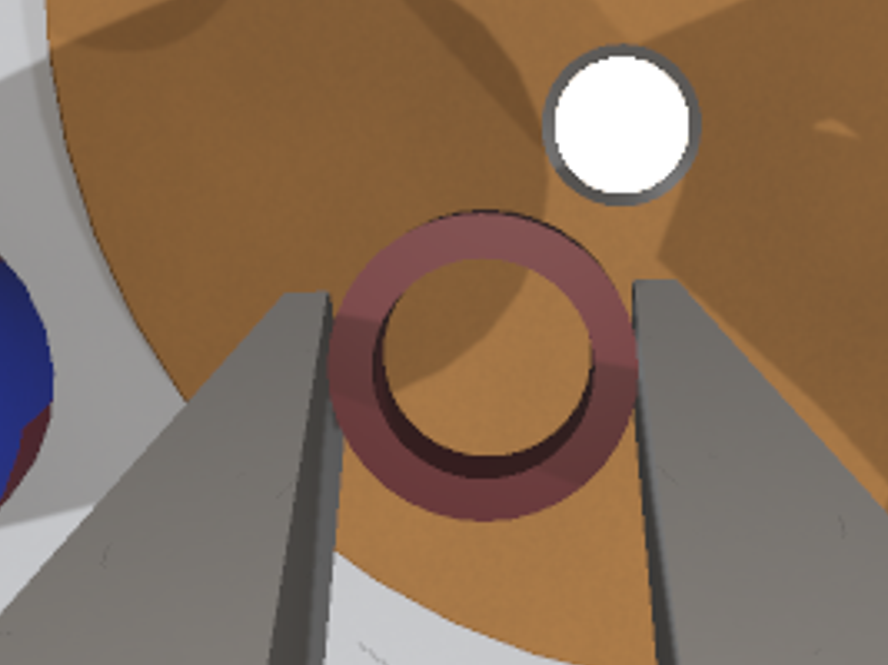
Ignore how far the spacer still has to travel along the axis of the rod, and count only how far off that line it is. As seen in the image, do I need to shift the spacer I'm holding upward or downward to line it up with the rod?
upward
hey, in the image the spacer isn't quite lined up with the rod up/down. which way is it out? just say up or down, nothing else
down
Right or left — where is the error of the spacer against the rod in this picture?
Left
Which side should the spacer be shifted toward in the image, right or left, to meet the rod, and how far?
Right, 10.3 mm
